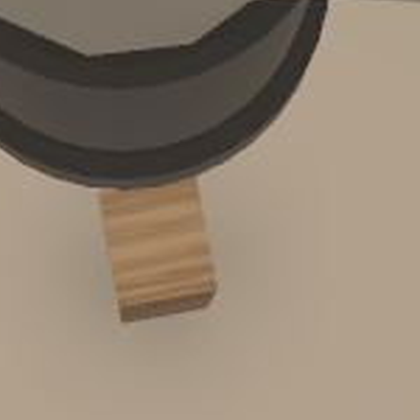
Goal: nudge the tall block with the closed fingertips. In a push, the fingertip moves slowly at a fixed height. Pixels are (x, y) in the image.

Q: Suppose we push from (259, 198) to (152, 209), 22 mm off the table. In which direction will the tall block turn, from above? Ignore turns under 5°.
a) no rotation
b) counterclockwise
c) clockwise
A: b
